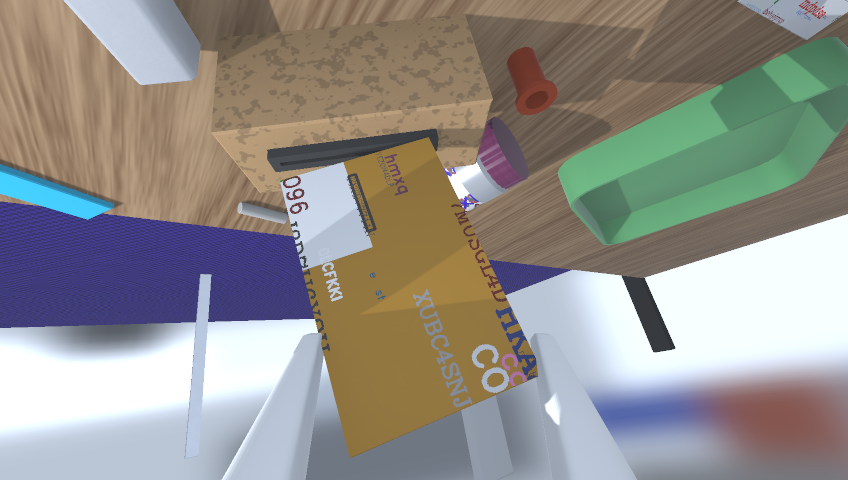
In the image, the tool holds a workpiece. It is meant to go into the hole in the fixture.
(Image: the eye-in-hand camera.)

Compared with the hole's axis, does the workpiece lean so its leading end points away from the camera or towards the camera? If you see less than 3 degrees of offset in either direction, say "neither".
neither
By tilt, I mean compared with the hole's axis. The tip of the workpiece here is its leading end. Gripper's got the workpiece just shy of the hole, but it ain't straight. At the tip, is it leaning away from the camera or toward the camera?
Away
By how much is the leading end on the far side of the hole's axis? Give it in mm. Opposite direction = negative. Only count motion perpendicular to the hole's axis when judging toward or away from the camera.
-4.7
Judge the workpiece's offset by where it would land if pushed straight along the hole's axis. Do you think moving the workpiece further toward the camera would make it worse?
Yes
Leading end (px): [356, 158]
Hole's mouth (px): [356, 154]
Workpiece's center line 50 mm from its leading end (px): [404, 287]
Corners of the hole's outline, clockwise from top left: [280, 162], [428, 143], [428, 147], [282, 165]
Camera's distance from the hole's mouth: 13.3 cm
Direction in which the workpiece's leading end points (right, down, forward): [-0.36, -0.86, 0.37]
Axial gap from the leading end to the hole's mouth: 5.3 mm
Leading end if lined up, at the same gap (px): [357, 166]
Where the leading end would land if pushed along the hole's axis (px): [355, 146]
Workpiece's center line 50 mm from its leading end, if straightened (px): [373, 296]
